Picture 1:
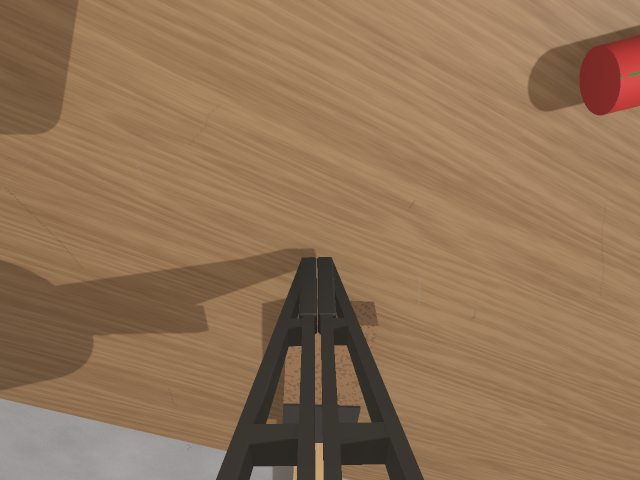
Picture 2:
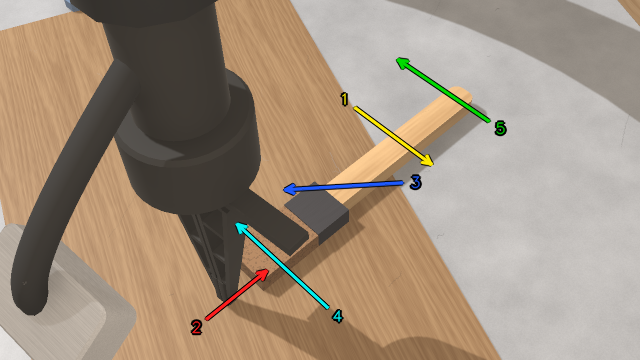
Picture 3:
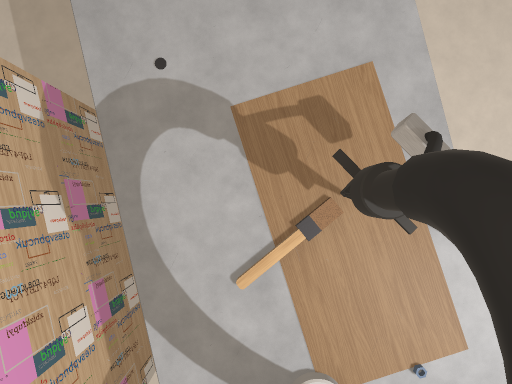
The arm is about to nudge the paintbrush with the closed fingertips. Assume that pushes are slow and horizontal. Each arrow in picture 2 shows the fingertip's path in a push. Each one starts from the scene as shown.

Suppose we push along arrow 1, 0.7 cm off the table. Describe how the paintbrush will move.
It slides, and turns clockwise by about 20° (seen from above).

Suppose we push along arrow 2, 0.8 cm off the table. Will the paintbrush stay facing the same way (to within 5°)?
Yes
